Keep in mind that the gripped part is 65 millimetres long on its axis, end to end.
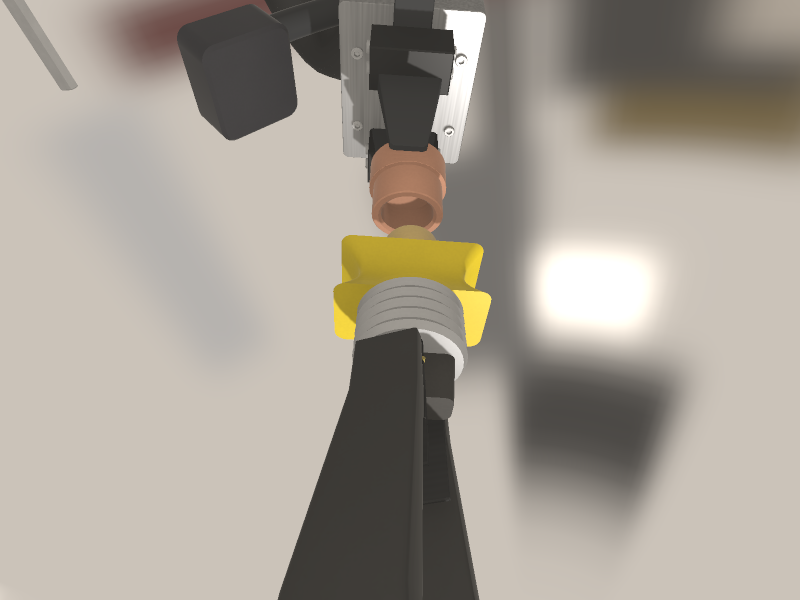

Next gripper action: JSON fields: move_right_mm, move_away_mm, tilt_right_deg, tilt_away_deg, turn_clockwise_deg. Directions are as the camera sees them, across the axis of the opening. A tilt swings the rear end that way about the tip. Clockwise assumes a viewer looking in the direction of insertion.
{"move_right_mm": -1.3, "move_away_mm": -1.3, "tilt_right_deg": 0, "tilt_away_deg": 14, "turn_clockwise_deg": 0}

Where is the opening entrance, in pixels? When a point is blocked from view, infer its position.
(407, 216)

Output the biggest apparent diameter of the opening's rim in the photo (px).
53

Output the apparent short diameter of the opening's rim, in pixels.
35

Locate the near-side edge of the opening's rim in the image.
(407, 198)

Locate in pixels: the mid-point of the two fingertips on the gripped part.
(402, 366)

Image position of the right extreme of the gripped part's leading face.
(436, 246)

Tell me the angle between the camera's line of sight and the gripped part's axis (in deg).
38

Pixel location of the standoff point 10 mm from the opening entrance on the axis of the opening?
(406, 239)

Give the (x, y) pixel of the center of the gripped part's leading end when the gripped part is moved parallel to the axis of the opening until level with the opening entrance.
(410, 219)
